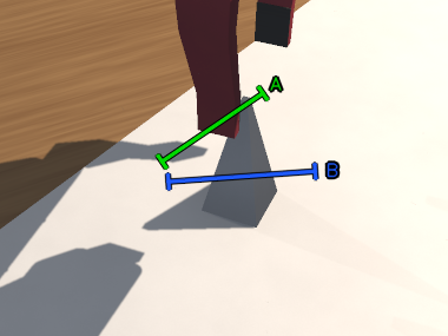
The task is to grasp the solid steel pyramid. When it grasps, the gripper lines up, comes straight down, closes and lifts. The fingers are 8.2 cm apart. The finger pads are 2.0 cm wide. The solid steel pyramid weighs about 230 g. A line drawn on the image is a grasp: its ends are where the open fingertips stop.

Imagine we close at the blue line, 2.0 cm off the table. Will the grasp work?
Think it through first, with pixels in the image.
Open fingertips: [168, 181] and [315, 171]
Way in: clear.
The fingers overlap it by 5.1 cm from their tips.
Width at the pads: 3.3 cm
Once gripped, the pads press on it about 15° from head-on.
Weight: about 230 g
Center of mass: [241, 174], 0.1 cm horizontally from the middle of where it's gripped
The pads can hold that.
Answer: Yes.
